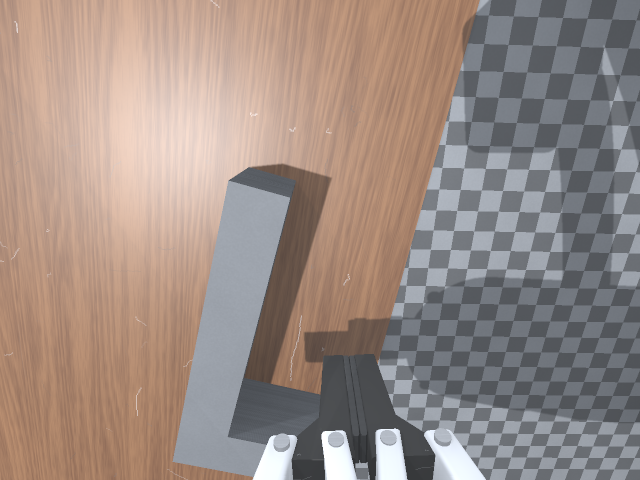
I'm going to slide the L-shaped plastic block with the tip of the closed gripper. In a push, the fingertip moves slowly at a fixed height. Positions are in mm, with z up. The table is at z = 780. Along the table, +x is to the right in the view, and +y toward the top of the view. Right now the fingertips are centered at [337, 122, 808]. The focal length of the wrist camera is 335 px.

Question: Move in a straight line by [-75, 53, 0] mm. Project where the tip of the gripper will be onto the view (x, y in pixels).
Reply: [132, 240]

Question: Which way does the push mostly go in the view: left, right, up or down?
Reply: left

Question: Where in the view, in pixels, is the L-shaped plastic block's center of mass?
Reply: [246, 354]

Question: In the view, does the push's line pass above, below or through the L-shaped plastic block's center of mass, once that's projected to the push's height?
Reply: Above it

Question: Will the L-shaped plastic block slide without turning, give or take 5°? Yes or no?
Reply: No

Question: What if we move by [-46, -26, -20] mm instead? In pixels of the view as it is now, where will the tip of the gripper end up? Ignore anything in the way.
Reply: [247, 384]
